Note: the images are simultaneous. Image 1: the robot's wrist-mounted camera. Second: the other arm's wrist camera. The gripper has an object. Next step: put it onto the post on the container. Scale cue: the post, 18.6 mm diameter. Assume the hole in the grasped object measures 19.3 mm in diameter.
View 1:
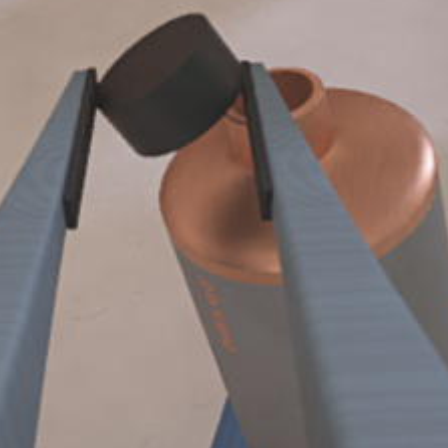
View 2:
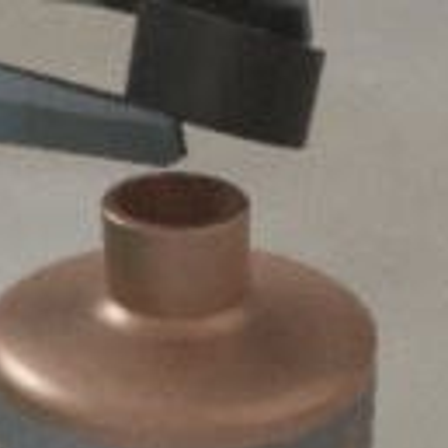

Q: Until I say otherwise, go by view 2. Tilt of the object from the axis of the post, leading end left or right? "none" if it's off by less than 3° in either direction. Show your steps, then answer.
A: Leading end at (215, 123)
10 mm back along its center line: (232, 37)
If it were straight, that would be at (213, 37)
The difference has a component of 18.7 px right
At about 8.03 px/mm, that's 18.7 / 8.03 = 2.3 mm
Its rear end leans asin(2.3 / 10) = 13° that way, so its leading end points left
So: left
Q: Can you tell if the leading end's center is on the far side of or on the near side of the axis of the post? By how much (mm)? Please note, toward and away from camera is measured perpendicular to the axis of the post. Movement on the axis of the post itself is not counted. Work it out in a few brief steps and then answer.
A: View 2: leading end at (215, 123), post at (175, 200)
View 1: leading end at (188, 107), post at (271, 93)
Let g be the gap along the axis, d the offset away from view 2's camera, and s the offset to the right in view 2
s ≈ 5.4 mm
In view 2 it looks 9.0 mm out along the axis: 0.93 g + 0.37 d - 0.01 s = 9.0
In view 1 it looks -14.6 mm across the axis (right is positive): -0.8 d - 0.6 s = -14.6
Solving: g = 4.1 mm, d = 14.2 mm
So: far side, 14.2 mm
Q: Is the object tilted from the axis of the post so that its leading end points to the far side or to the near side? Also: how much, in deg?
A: near side, 14°
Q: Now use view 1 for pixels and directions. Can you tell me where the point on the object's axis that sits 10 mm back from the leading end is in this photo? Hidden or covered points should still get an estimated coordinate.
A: (154, 65)
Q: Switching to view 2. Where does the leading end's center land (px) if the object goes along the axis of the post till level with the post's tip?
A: (216, 156)
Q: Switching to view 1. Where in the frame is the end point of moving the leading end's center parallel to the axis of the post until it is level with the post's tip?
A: (194, 126)
